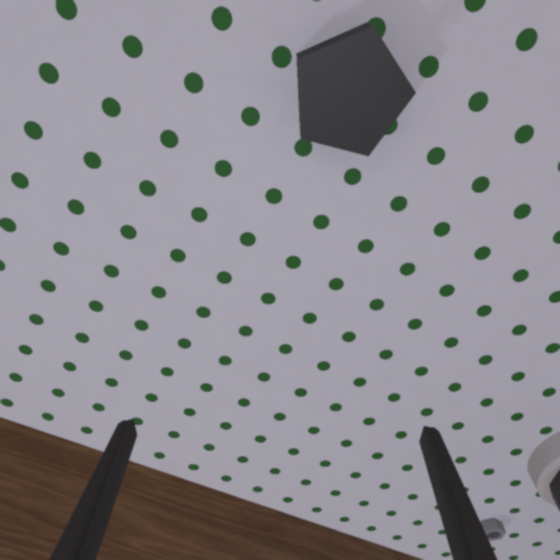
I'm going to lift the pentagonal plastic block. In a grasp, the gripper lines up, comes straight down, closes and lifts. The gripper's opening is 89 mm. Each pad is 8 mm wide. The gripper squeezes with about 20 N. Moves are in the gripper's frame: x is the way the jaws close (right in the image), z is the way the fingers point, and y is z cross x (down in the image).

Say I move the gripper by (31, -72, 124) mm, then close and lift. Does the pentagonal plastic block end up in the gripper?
Yes

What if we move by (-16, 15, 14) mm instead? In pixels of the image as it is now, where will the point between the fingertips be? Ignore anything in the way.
(233, 423)

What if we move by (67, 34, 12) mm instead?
(455, 467)

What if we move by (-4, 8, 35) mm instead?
(269, 369)

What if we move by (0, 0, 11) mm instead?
(278, 403)
